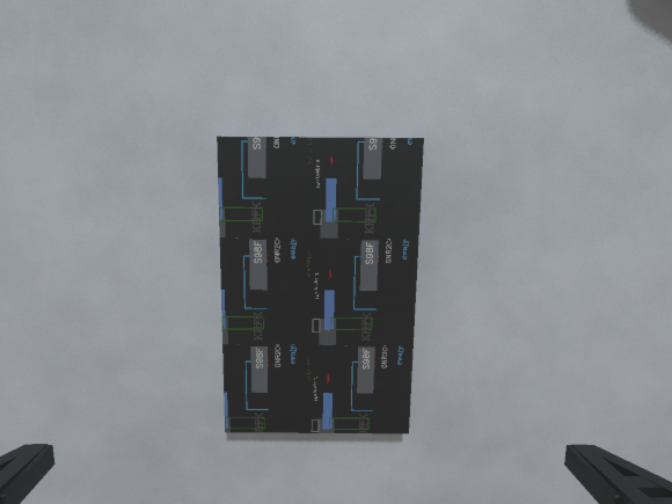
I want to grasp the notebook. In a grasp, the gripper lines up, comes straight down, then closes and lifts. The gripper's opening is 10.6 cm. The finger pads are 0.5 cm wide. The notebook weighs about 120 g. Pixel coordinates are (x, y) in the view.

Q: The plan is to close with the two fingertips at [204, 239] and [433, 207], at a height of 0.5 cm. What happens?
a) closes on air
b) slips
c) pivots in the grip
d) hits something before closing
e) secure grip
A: e
